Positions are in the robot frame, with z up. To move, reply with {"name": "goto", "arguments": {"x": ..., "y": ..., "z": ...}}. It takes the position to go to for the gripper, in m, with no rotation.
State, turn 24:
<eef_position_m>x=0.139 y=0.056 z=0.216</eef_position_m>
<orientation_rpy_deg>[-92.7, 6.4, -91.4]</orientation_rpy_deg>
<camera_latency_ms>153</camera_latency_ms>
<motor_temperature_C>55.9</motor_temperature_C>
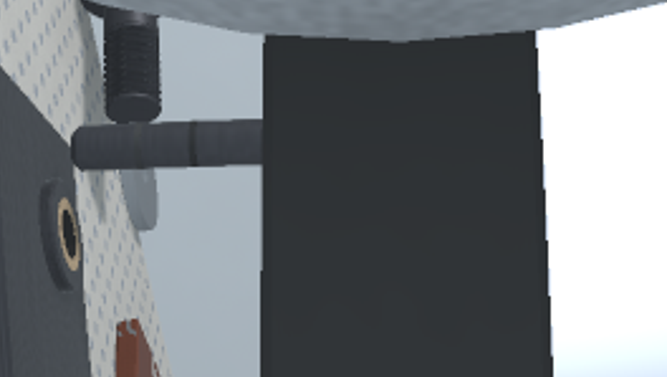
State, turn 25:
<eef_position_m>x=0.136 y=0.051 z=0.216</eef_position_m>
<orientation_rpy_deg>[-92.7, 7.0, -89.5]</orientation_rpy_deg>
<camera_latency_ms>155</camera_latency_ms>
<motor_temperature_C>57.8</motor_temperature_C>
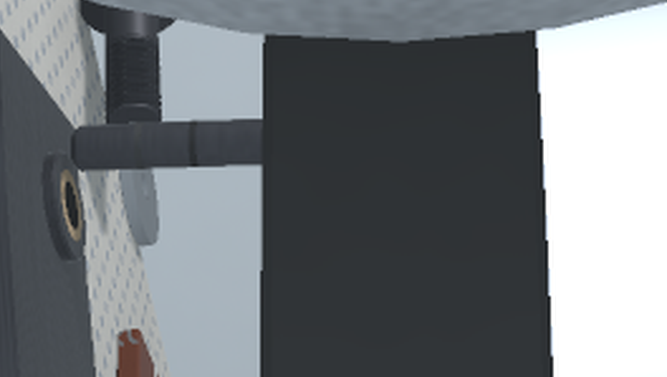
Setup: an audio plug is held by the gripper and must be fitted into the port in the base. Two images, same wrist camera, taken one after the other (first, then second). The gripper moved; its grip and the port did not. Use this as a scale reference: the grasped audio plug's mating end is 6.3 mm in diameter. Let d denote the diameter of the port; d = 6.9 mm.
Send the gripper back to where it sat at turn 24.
{"name": "goto", "arguments": {"x": 0.139, "y": 0.056, "z": 0.216}}
